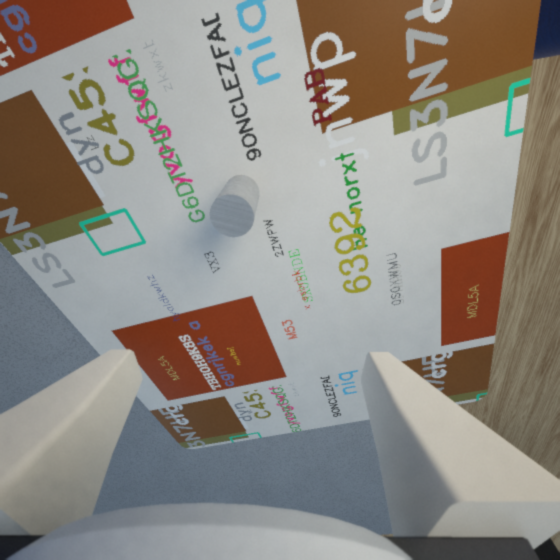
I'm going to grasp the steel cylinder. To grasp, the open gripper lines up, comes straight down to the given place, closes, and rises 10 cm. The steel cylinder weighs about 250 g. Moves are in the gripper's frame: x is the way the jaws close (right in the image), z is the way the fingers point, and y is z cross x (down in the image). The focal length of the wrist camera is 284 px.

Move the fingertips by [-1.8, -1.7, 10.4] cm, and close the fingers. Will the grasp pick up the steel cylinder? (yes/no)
yes

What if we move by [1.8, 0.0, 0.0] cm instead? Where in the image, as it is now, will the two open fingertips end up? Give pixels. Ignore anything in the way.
[183, 364] and [408, 366]

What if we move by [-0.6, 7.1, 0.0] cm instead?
[159, 458] and [328, 459]

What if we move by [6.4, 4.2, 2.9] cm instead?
[293, 377] and [451, 378]

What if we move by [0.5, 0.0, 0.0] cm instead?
[151, 364] and [376, 366]

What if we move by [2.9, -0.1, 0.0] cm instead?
[210, 363] and [436, 365]

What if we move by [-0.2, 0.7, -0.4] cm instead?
[134, 384] and [358, 386]

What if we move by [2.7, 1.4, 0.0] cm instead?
[209, 388] and [420, 390]
